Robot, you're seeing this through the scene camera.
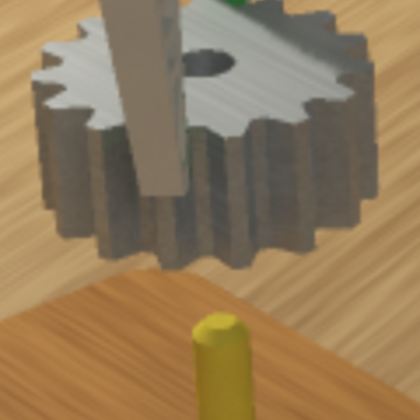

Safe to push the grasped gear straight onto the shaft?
Yes. It's lined up and straight, so guide it straight on.
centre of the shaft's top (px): (220, 320)
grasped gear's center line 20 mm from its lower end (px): (203, 73)
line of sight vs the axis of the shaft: 61 degrees
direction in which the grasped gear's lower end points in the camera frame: [0.01, 0.87, 0.49]
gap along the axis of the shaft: 22.5 mm
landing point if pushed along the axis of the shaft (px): (220, 319)
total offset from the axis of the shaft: 0.3 mm
